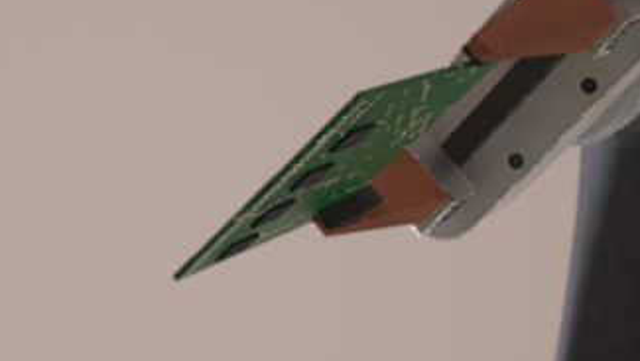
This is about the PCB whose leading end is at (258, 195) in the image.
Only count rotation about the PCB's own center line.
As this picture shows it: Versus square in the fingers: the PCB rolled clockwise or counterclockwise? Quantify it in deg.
5° clockwise

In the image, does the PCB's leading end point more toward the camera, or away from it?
Toward

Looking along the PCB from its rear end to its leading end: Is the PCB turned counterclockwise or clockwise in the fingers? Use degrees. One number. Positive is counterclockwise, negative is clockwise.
+5
